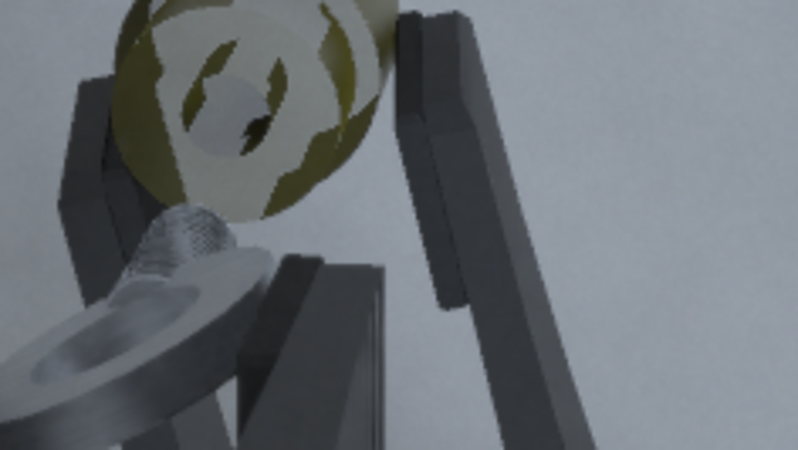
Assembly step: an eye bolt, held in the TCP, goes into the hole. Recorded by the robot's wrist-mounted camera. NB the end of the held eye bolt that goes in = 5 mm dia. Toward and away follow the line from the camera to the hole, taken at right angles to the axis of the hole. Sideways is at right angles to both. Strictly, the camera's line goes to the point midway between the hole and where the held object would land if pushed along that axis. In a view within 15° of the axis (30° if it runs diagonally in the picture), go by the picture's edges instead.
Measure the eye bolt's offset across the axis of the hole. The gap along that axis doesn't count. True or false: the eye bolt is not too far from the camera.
True
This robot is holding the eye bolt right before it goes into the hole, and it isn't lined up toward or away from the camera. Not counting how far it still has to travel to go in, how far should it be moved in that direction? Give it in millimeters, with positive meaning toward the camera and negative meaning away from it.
-1.5 mm
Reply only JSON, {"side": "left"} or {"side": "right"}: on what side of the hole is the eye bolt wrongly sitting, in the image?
{"side": "right"}
